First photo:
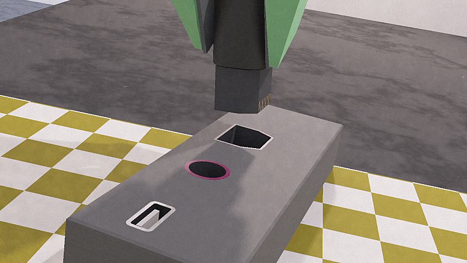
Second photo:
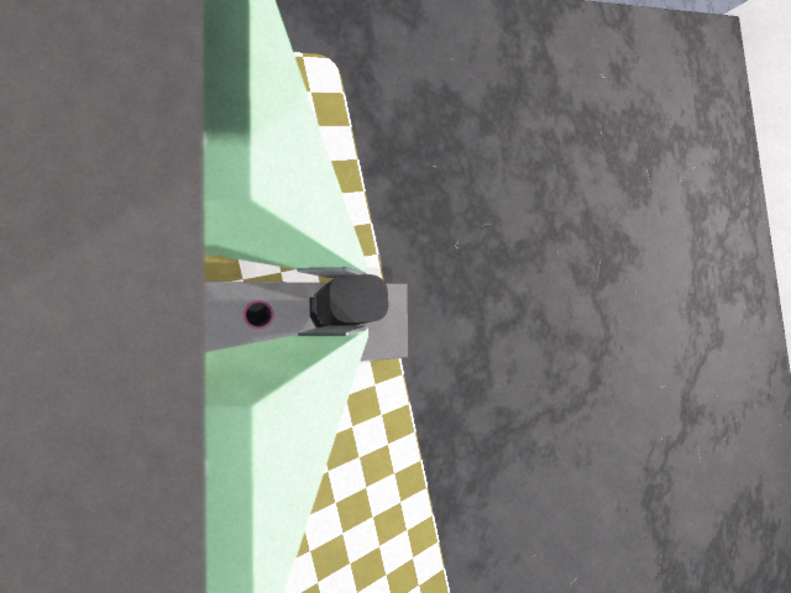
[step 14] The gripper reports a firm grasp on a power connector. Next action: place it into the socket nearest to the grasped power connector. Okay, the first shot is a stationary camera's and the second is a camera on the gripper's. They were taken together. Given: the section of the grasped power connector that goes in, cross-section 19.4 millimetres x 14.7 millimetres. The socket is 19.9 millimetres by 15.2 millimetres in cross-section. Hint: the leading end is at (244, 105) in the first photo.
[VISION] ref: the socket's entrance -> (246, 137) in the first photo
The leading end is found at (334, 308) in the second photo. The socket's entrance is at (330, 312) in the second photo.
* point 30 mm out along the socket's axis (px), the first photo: (260, 56)
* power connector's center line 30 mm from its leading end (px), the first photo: (248, 19)
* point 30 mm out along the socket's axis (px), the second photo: (348, 314)
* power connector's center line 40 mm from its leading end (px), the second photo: (359, 298)
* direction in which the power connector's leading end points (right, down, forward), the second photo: [-0.43, 0.13, 0.89]
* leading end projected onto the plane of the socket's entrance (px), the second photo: (327, 308)
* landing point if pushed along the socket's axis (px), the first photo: (238, 136)
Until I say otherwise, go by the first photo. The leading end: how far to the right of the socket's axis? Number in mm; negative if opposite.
-3
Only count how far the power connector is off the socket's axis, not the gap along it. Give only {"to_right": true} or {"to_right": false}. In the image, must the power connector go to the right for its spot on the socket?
{"to_right": true}
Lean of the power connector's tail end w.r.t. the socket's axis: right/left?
left
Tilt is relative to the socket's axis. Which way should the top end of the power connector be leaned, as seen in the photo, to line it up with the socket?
Right
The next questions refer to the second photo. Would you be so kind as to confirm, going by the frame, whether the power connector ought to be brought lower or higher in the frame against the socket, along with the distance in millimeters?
Lower, 2 mm
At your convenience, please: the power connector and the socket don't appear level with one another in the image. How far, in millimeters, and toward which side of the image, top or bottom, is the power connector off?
Toward the top, 2 mm
